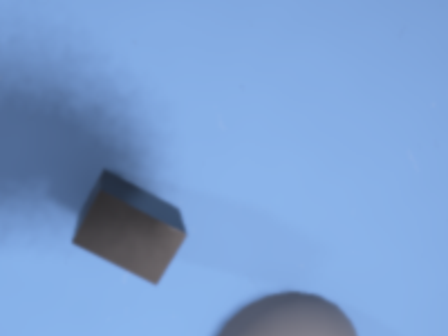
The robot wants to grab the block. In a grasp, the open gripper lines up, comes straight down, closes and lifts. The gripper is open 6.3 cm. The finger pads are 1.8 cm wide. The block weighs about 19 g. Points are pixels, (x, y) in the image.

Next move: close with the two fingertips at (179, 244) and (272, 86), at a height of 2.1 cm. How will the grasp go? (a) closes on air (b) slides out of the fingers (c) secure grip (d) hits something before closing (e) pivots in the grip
d
